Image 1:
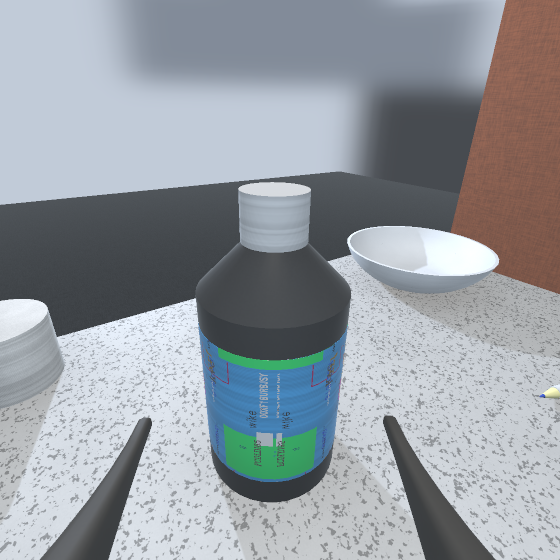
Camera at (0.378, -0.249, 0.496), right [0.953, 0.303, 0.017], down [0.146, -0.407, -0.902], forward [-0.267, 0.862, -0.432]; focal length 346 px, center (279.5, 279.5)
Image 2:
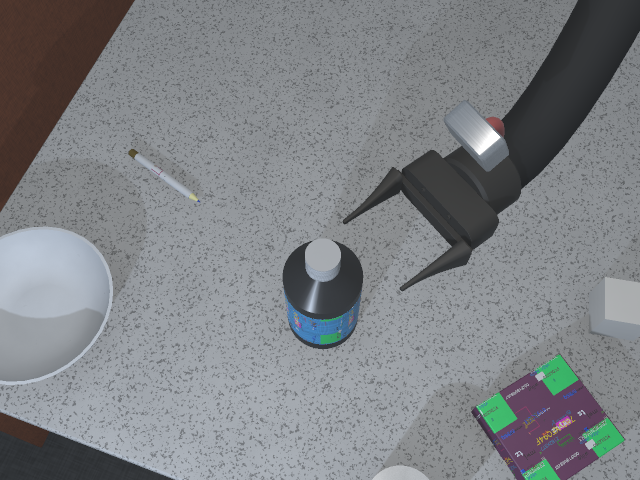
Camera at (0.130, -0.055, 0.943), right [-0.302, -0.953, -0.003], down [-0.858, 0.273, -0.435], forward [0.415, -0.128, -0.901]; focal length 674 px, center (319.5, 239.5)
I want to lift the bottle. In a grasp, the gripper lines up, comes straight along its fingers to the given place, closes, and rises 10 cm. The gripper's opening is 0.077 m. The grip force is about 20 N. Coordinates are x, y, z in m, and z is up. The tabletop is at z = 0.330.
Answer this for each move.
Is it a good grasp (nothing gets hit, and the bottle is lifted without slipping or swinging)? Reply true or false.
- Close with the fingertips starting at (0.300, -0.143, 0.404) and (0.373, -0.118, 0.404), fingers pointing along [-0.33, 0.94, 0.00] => true
